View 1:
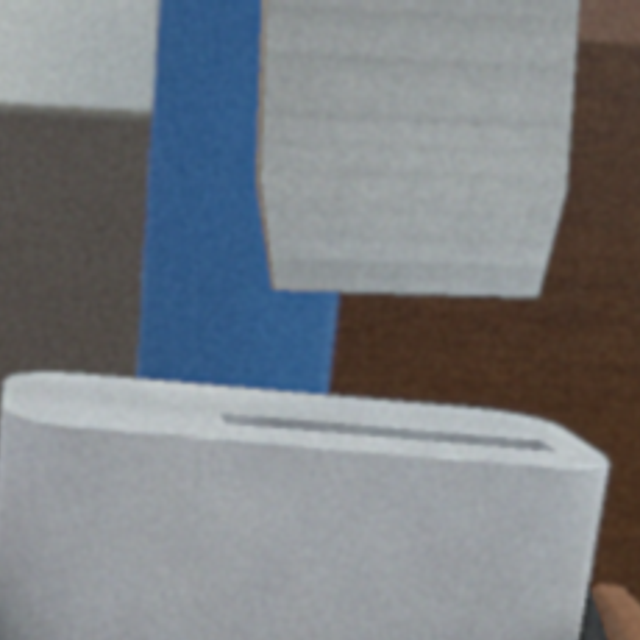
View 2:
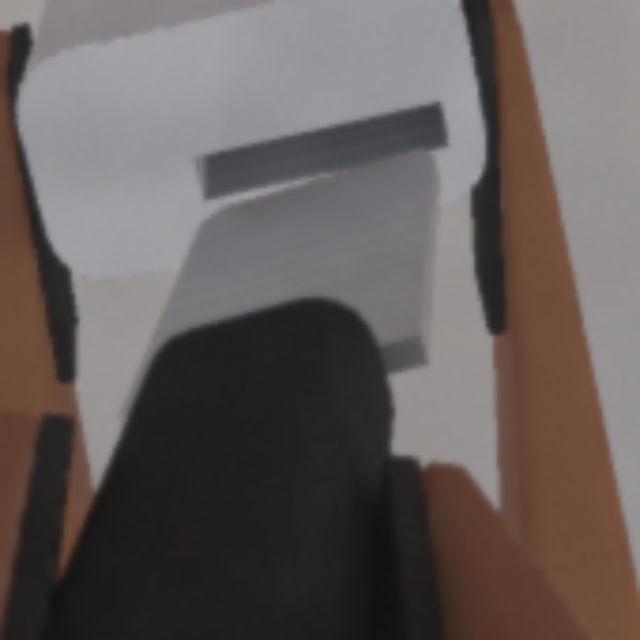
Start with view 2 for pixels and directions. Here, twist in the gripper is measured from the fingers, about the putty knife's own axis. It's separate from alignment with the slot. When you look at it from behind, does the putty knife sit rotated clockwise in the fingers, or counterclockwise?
counterclockwise
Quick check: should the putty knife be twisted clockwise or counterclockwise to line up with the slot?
clockwise
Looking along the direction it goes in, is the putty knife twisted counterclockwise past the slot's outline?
Yes.
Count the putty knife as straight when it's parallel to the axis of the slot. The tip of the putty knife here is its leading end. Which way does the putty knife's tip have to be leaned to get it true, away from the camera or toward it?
Toward
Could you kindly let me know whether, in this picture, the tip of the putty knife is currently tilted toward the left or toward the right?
The tip is tilted toward the right.
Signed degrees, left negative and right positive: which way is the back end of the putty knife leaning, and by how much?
-4°
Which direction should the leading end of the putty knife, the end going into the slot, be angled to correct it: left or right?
left
